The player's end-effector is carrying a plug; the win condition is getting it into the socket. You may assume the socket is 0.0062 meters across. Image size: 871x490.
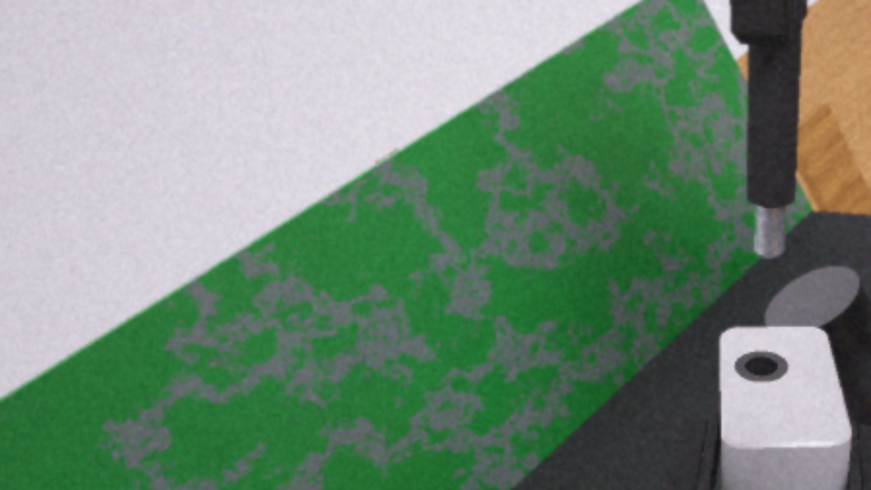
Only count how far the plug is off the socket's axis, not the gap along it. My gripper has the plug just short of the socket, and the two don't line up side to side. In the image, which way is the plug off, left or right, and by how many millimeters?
Right, 1.0 mm
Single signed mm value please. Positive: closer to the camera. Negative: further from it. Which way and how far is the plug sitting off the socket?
-8.1
